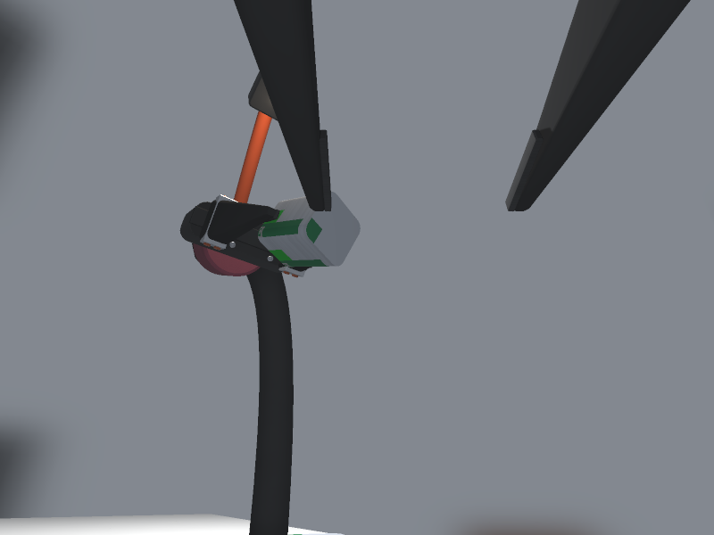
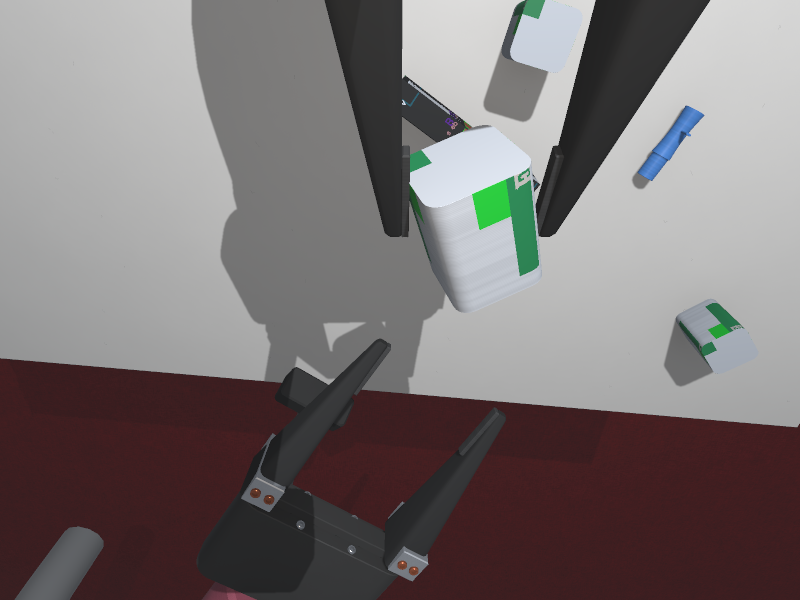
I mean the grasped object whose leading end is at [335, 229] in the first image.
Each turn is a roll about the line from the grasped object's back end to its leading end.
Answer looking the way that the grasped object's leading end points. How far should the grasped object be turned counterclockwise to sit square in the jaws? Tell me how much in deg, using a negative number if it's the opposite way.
-18
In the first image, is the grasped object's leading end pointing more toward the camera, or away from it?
toward
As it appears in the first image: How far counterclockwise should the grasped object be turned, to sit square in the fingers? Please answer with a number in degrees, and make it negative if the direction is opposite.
18
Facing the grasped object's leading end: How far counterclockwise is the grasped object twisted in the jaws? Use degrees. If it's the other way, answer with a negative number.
-18
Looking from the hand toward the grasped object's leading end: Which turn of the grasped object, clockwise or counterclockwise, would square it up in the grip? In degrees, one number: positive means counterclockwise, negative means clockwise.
-18
